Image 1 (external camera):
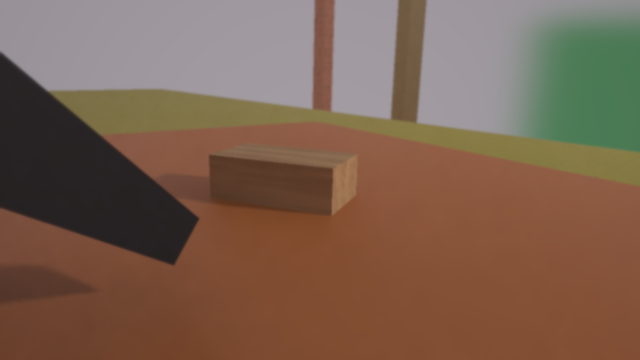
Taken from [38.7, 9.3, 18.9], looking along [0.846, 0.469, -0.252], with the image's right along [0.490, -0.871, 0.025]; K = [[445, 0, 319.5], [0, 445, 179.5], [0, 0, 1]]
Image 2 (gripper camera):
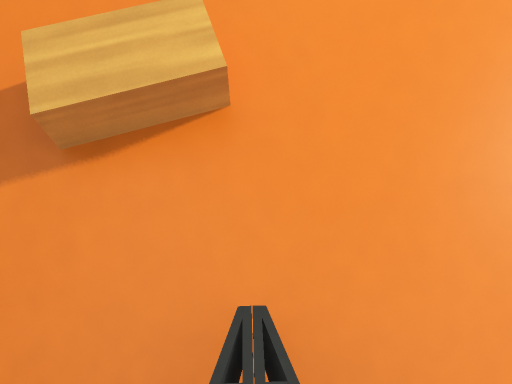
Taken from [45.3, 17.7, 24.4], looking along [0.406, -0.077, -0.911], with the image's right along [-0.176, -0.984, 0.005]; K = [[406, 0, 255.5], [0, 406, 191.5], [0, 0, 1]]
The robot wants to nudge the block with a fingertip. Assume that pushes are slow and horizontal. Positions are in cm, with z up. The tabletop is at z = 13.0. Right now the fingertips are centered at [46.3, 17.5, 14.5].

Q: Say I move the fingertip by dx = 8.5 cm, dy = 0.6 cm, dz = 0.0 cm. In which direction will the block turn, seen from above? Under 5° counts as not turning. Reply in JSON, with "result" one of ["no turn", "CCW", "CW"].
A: {"result": "CCW"}

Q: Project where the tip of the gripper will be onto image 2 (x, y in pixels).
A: [189, 54]

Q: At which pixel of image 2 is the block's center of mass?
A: [130, 70]

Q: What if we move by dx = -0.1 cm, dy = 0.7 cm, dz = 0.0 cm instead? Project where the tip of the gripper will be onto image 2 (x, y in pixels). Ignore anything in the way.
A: [222, 338]

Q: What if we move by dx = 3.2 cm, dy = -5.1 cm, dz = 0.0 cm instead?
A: [413, 173]

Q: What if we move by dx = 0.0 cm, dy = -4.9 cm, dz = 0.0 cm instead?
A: [448, 290]
